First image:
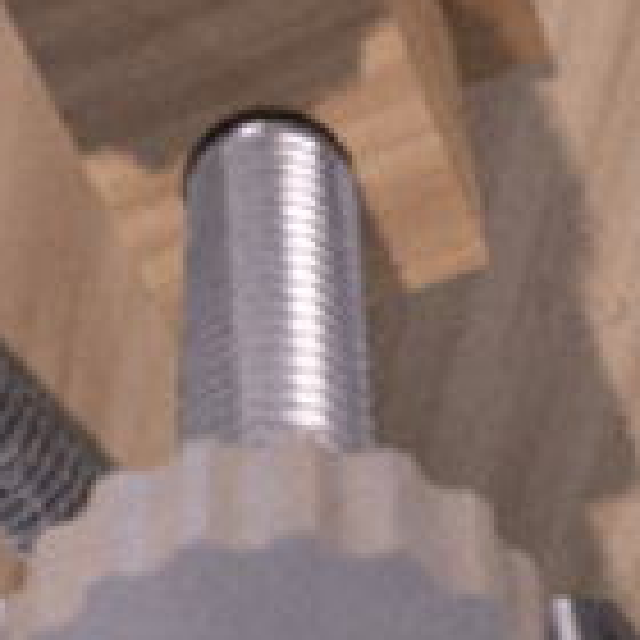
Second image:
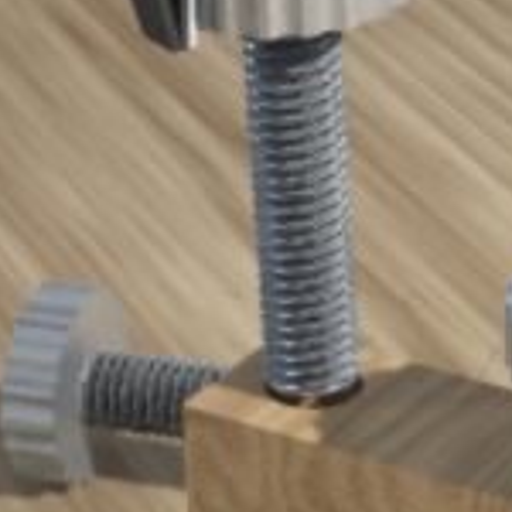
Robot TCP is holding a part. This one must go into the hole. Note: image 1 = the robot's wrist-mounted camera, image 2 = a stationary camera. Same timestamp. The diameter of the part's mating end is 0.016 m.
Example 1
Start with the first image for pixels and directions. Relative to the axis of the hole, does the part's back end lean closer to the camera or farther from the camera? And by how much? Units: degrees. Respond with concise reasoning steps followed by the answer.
If it were straight, the part would be seen about 26° from end-on
It's seen about 29° from end-on
Its back end leans 29 - 26 = 3° farther from the camera, so its tip points closer to the camera
=> farther, 3°
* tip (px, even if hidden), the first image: (271, 197)
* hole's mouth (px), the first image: (269, 190)
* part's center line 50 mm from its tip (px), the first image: (275, 524)
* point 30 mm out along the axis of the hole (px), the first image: (271, 352)
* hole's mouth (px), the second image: (313, 385)
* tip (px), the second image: (312, 376)
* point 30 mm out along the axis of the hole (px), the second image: (308, 219)
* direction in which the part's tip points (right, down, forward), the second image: [0.10, 0.88, 0.47]
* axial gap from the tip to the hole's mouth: 1.5 mm
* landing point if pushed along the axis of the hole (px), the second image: (312, 385)
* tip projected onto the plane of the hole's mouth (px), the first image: (271, 190)
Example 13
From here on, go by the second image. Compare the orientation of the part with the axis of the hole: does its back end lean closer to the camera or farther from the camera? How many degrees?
farther, 2°
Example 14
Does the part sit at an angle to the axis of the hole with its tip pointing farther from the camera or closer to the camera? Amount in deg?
closer, 2°
